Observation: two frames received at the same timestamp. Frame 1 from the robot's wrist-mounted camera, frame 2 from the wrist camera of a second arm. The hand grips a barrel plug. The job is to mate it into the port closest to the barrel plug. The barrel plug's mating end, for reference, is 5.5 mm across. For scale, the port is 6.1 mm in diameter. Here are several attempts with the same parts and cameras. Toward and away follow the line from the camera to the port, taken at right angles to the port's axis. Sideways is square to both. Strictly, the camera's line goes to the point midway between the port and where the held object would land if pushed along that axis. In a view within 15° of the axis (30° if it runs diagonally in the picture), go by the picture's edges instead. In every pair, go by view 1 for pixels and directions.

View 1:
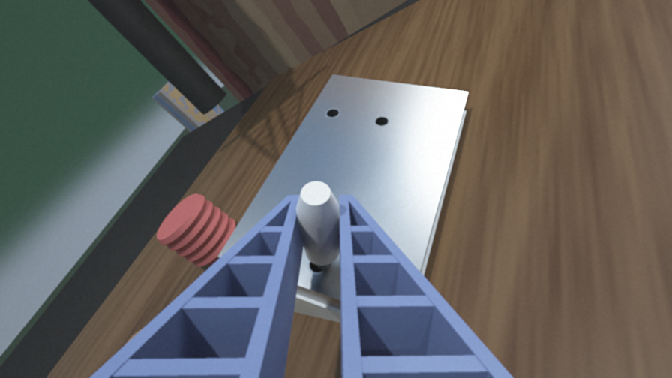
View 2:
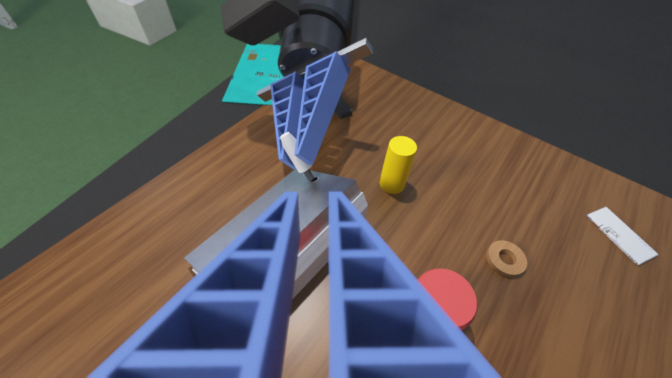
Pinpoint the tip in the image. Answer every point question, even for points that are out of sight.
[324, 263]
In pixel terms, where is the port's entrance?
[317, 264]
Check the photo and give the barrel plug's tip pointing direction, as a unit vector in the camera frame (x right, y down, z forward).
[0.01, 0.59, 0.81]

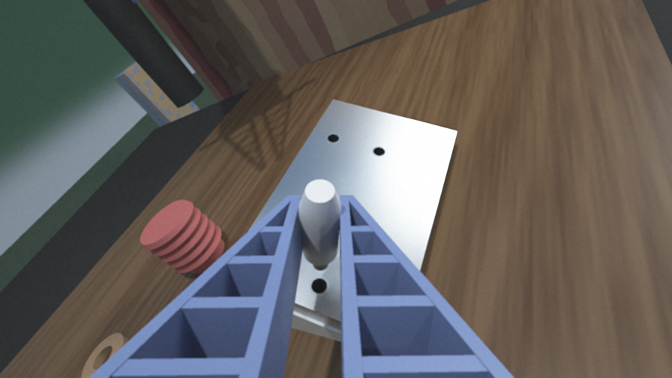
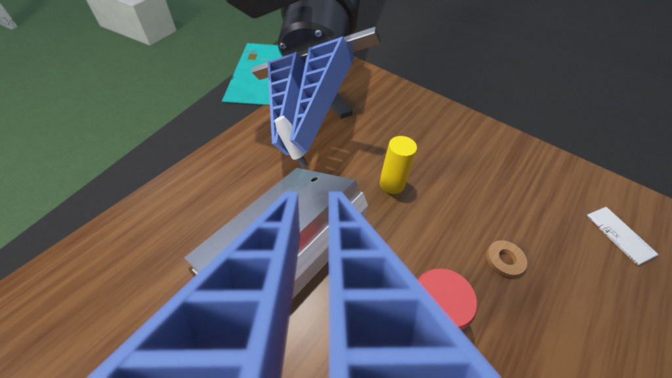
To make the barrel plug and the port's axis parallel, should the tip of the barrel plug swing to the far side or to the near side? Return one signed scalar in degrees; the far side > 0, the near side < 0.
1
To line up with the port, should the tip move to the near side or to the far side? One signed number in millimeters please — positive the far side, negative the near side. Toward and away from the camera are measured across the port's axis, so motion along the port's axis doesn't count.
-2.2
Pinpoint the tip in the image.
[320, 264]
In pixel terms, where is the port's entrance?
[319, 285]
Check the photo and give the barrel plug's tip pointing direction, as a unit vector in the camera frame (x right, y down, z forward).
[-0.05, 0.61, 0.79]

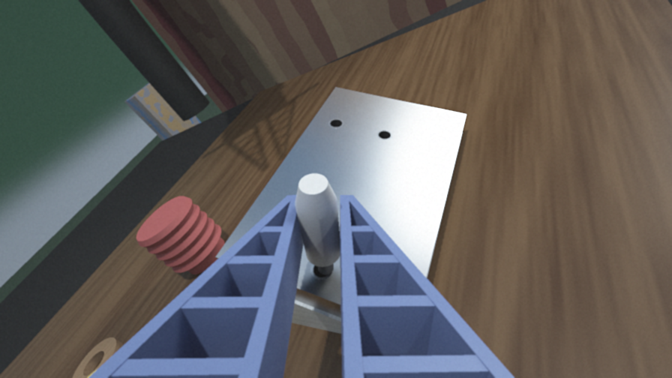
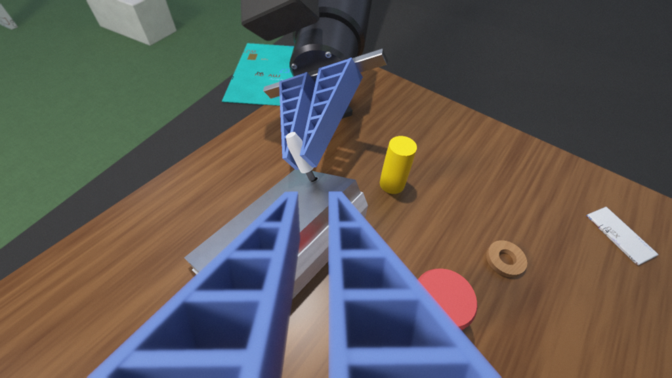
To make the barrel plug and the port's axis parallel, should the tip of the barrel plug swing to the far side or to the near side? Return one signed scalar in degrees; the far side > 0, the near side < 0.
4
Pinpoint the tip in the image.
[326, 268]
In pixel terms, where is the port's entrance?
[321, 269]
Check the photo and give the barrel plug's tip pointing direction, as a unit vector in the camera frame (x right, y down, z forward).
[0.04, 0.68, 0.73]

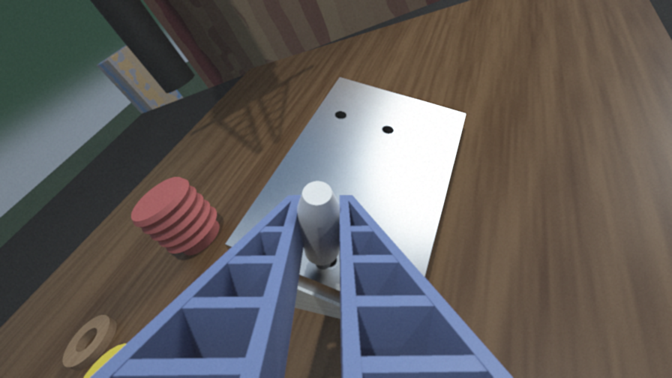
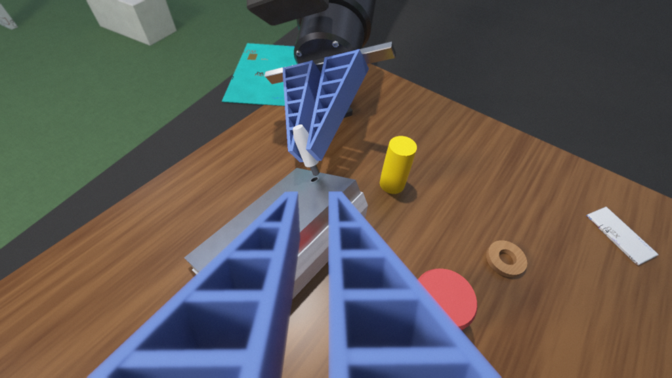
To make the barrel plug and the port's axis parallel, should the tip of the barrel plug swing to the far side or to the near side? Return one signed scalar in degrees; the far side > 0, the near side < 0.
0
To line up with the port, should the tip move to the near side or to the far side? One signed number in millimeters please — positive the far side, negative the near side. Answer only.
2.8
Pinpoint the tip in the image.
[323, 263]
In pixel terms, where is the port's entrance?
[328, 259]
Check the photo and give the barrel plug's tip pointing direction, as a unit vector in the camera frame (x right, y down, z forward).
[-0.01, 0.59, 0.81]
